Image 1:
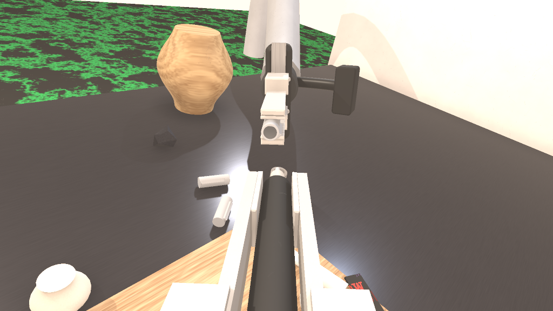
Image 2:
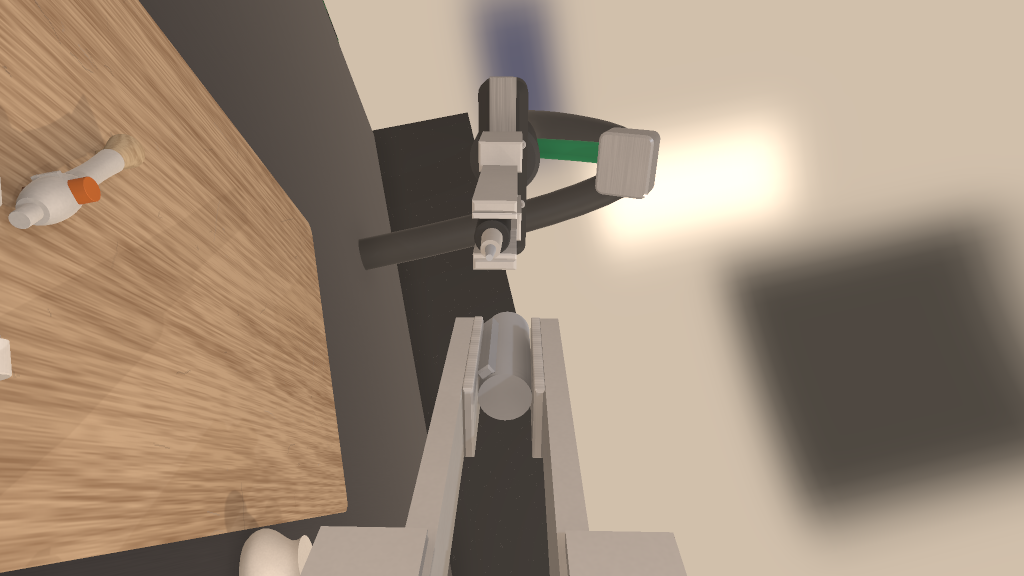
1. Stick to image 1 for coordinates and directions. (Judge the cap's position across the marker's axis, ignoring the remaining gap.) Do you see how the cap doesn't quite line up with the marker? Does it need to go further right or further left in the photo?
It needs to go further right.
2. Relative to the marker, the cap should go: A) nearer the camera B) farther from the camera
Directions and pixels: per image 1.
B
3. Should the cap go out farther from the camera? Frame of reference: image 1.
Yes
